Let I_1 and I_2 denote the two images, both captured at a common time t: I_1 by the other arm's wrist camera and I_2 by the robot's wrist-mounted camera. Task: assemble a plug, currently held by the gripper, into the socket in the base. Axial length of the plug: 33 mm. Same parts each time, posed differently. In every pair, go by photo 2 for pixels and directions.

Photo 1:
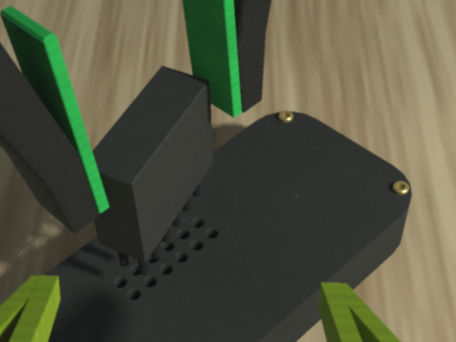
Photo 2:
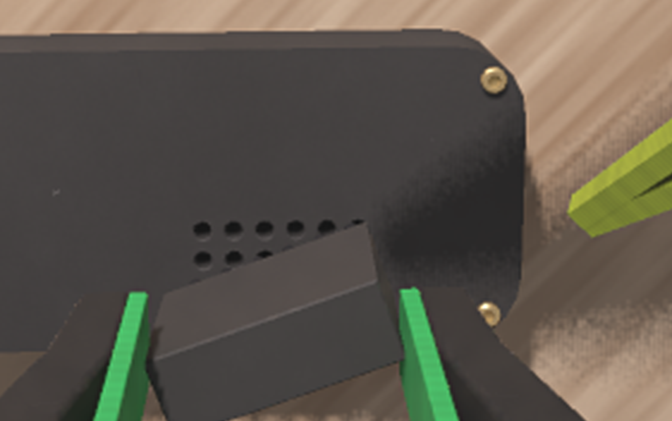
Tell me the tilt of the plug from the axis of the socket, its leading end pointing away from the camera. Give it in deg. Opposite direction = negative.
3
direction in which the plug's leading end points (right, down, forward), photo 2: [0.01, -0.15, 0.99]

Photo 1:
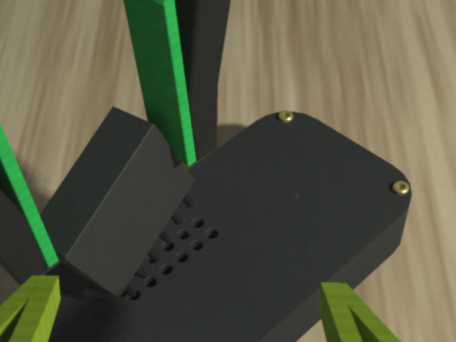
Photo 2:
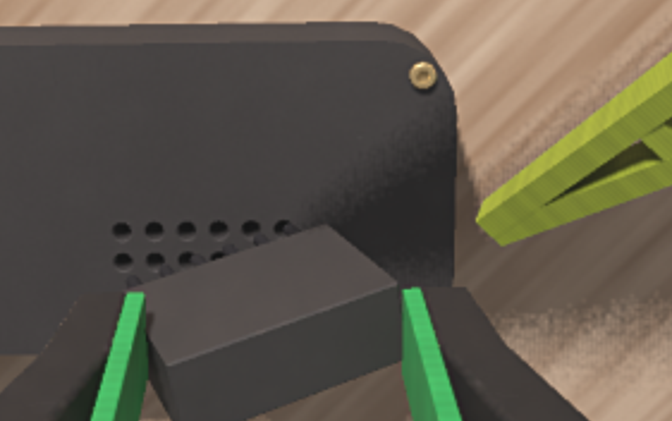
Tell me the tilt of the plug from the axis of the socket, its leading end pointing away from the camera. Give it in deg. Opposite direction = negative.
4
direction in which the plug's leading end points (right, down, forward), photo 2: [-0.36, -0.18, 0.92]

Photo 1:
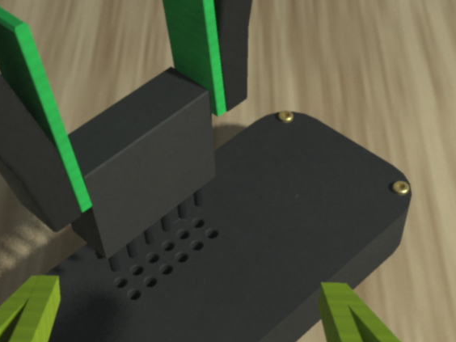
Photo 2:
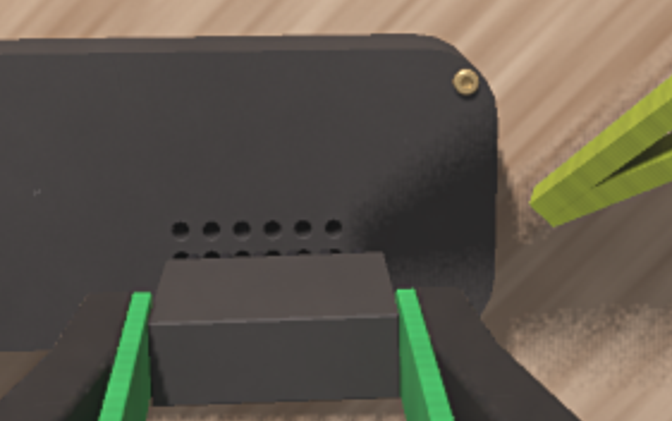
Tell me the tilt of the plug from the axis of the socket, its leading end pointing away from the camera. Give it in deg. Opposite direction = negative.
1
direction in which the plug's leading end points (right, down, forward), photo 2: [0.00, -0.15, 0.99]

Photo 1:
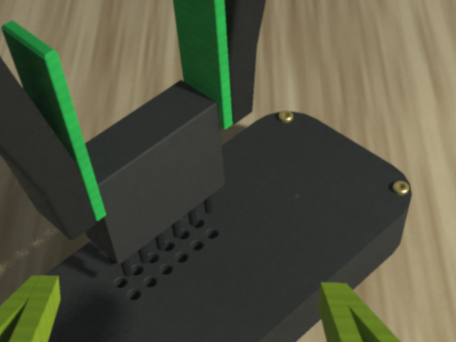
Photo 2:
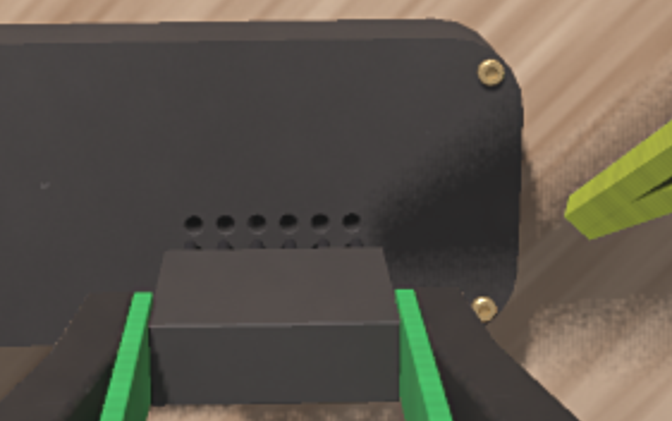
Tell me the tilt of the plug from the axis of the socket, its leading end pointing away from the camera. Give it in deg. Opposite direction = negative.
0
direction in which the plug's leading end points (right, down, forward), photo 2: [-0.02, -0.22, 0.98]

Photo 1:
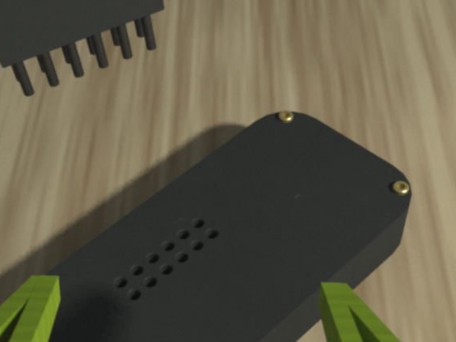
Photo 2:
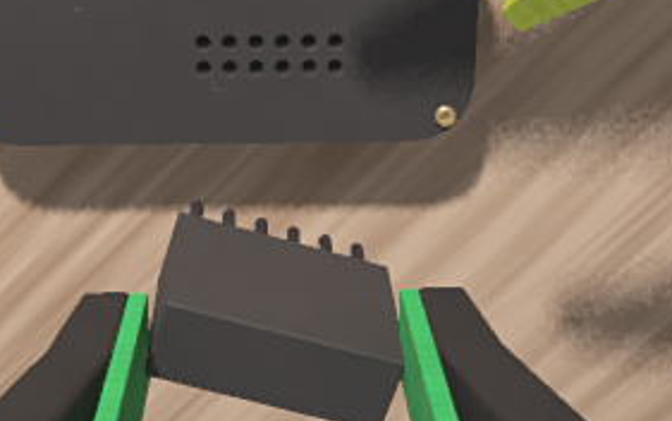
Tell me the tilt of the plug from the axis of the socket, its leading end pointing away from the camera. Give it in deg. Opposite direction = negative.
-2
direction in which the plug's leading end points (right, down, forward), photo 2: [-0.02, -0.33, 0.94]
